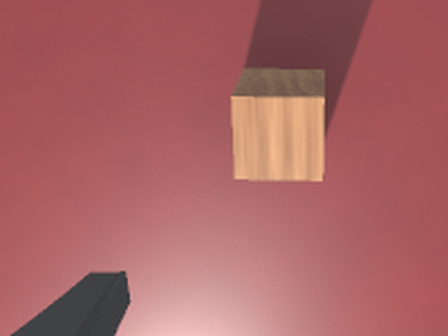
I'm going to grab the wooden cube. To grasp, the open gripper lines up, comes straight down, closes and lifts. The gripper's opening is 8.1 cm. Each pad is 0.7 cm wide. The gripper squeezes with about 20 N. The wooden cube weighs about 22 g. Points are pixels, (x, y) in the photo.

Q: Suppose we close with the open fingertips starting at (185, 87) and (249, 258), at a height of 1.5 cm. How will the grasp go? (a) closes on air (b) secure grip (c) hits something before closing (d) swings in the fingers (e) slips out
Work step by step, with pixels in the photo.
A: Way in: clear.
Between the pads: nothing. They close 0.8 cm to the side of it.
Answer: a
